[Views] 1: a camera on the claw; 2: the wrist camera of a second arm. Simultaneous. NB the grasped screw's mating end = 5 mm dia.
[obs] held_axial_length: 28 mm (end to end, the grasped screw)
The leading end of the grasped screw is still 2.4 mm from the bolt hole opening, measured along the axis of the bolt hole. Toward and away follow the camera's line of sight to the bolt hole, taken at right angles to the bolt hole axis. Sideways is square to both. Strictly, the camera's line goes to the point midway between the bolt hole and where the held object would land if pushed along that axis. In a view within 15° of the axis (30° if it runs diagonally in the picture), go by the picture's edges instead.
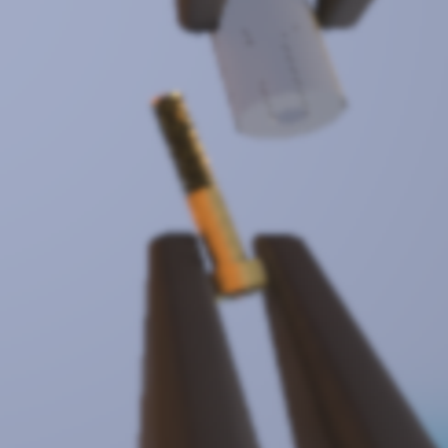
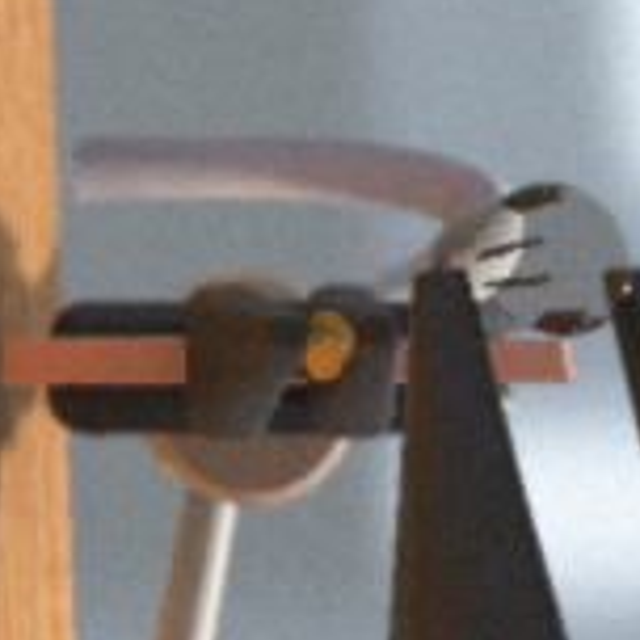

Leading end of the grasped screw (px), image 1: [165, 98]
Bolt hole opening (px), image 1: [290, 116]
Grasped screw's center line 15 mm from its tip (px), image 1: [205, 200]
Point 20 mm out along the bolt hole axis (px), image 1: [331, 242]
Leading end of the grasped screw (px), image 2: [323, 361]
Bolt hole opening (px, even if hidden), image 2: [493, 268]
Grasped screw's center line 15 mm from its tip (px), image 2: [326, 347]
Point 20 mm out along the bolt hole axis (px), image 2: [454, 275]
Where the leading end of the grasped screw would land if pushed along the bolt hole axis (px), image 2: [326, 362]
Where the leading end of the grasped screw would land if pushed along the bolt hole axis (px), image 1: [162, 83]

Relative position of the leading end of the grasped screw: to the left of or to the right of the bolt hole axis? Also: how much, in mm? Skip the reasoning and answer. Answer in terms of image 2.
Left, 23.2 mm

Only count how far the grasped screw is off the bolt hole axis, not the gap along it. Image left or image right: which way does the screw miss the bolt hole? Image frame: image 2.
Image left

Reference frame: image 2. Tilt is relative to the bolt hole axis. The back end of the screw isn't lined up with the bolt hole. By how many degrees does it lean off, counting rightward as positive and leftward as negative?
+10°

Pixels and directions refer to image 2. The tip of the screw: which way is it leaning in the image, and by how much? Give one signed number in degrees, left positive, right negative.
10°

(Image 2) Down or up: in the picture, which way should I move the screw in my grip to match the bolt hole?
up

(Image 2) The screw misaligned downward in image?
Yes

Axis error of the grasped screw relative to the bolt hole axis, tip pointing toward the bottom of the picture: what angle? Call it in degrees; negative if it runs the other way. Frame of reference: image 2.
+6

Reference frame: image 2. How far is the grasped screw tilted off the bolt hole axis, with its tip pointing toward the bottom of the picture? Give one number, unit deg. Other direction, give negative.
+6
